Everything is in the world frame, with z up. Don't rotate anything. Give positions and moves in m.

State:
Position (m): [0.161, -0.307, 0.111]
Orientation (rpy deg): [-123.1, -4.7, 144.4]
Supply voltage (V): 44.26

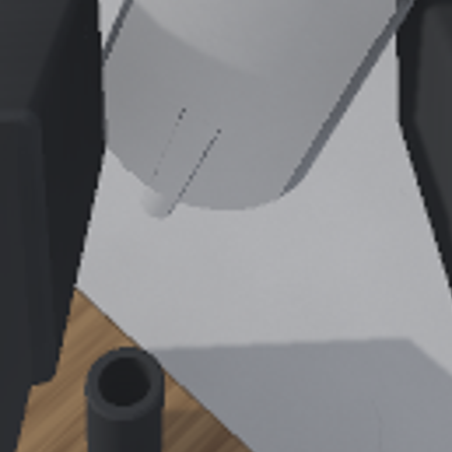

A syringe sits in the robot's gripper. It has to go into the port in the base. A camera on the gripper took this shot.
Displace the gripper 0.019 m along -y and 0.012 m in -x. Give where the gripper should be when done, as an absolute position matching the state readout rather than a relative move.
[0.149, -0.326, 0.111]
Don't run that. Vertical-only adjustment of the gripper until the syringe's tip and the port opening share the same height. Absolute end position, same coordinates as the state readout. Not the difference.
[0.161, -0.307, 0.085]
